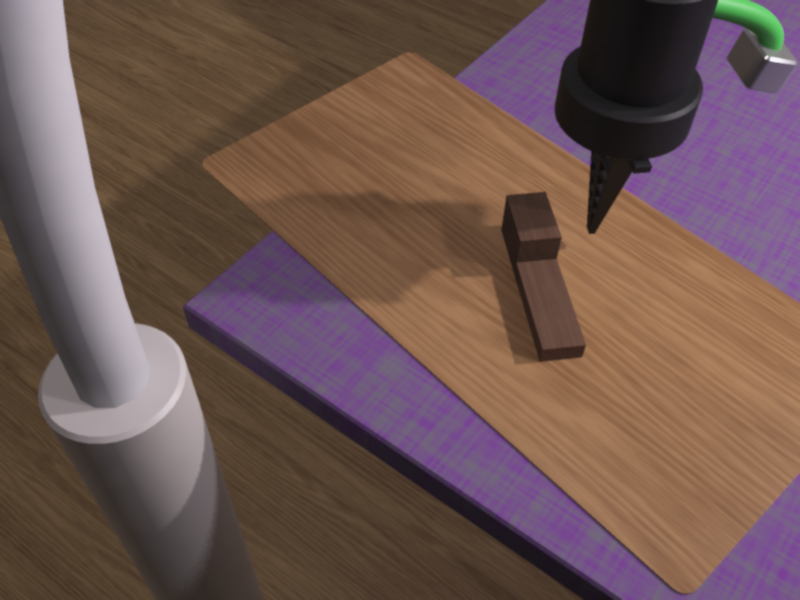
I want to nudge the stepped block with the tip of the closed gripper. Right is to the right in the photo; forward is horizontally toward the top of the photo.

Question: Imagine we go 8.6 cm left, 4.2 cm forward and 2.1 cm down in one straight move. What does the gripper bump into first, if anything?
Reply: The stepped block
